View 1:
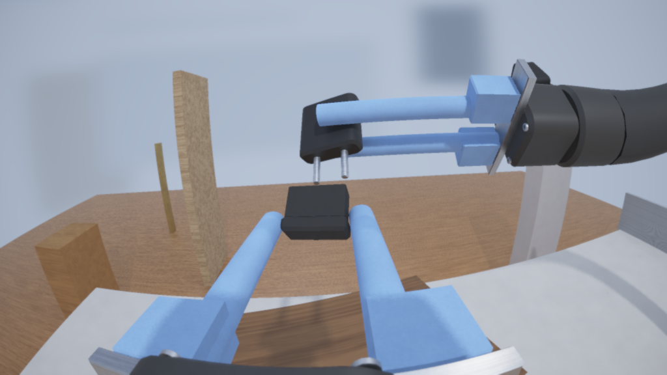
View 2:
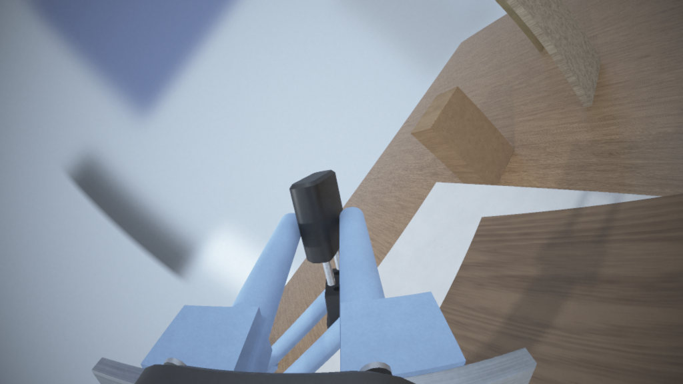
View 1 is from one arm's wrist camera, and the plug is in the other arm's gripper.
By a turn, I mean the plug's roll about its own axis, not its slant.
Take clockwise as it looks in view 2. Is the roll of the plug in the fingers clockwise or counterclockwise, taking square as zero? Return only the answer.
clockwise
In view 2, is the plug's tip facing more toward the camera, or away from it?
away
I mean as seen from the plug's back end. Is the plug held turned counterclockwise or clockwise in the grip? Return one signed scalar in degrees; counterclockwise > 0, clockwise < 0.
-14
